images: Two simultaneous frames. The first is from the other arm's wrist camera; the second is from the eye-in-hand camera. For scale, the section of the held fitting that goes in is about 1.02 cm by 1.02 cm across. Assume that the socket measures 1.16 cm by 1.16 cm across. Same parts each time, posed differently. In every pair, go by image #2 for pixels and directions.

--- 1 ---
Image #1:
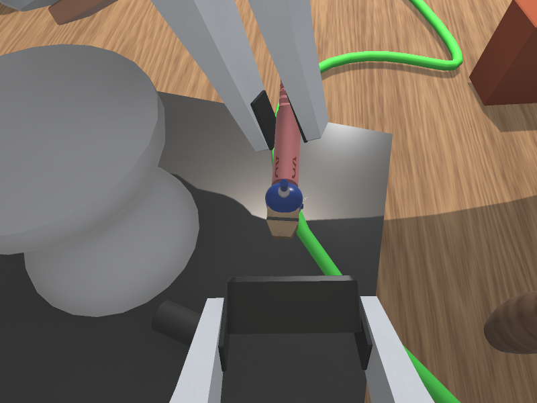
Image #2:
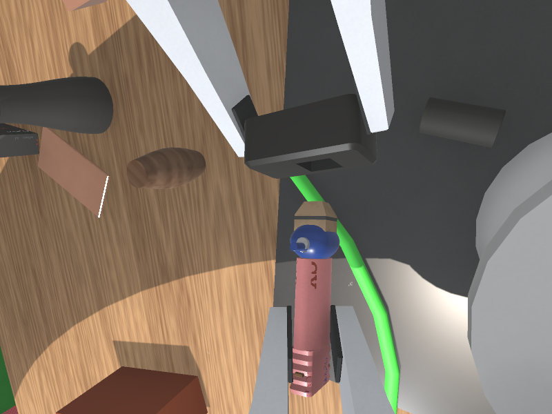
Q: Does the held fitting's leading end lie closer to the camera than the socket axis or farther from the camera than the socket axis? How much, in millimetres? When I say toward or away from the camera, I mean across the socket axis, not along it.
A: 1.5 mm closer

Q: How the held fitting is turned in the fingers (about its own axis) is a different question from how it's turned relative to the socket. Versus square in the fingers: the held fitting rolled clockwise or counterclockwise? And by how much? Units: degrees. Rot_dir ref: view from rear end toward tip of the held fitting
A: 26° counterclockwise
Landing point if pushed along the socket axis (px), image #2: (315, 164)

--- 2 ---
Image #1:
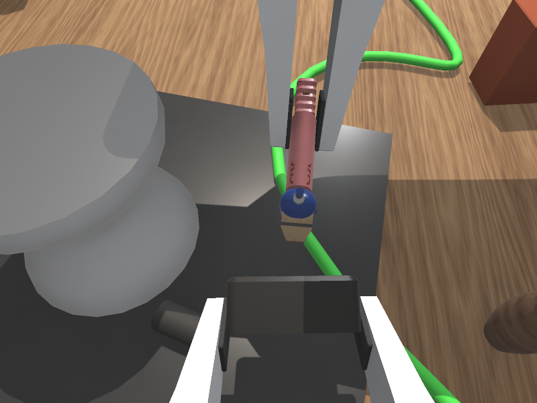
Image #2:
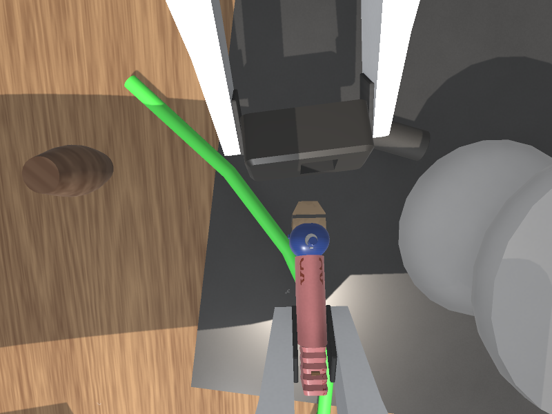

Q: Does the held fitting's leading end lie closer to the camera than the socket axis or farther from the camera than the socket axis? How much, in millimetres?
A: 1.0 mm farther

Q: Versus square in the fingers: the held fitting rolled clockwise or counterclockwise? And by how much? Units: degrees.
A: 2° clockwise
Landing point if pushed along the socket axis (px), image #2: (302, 170)

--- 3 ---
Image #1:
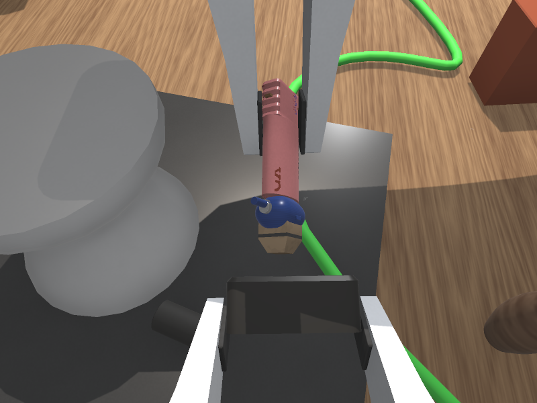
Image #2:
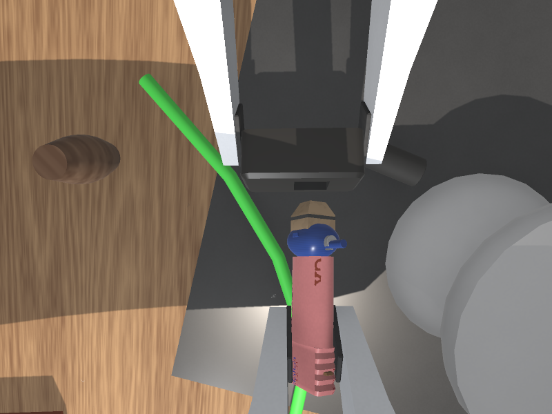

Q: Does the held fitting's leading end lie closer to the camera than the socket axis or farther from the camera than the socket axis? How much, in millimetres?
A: 5.9 mm closer

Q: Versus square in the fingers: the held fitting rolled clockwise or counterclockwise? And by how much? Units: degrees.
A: 30° clockwise
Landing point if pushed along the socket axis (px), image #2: (312, 181)

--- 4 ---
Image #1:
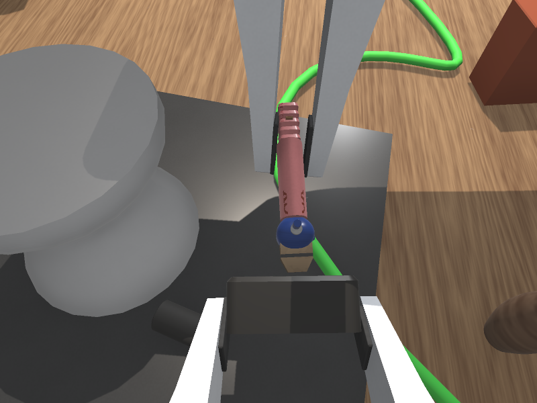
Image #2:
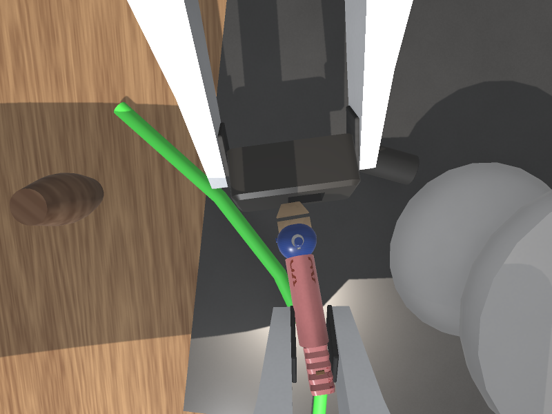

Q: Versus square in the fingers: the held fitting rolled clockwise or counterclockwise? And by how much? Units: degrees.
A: 0°
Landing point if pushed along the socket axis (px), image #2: (289, 201)

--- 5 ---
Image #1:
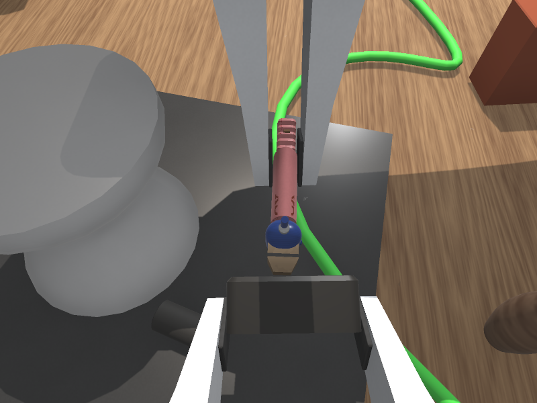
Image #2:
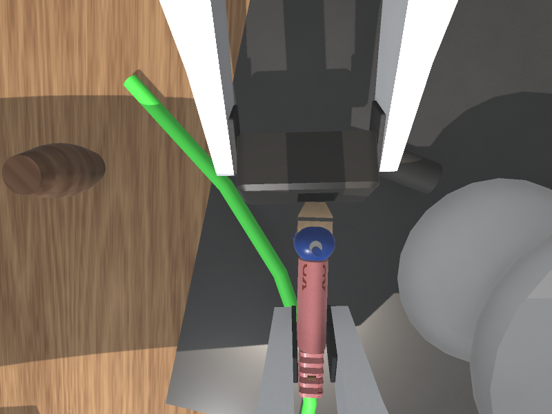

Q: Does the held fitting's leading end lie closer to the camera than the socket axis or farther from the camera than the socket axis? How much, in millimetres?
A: 3.2 mm farther

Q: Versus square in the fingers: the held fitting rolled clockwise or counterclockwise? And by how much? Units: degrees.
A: 0°
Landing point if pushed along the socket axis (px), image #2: (314, 199)

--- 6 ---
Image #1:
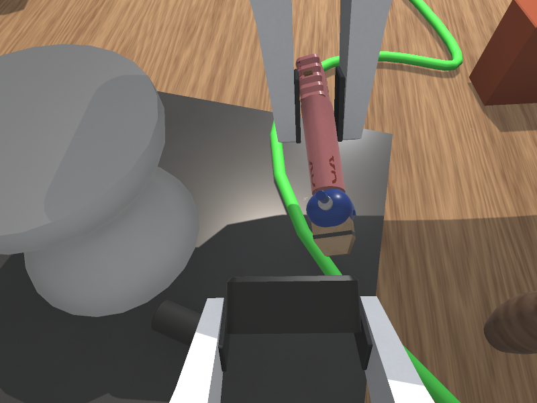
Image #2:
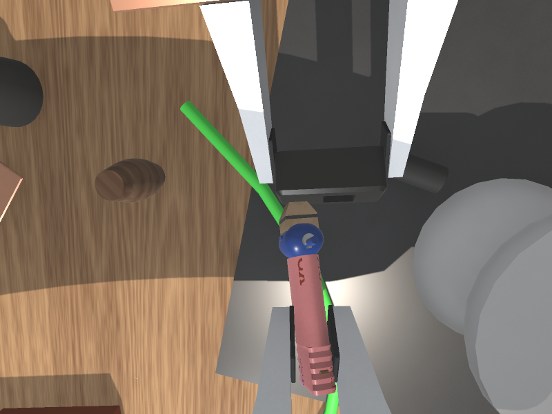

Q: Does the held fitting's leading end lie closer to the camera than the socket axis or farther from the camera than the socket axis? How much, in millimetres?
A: 21.1 mm closer

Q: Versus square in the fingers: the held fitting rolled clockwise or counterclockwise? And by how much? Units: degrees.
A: 13° clockwise
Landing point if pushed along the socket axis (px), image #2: (295, 187)
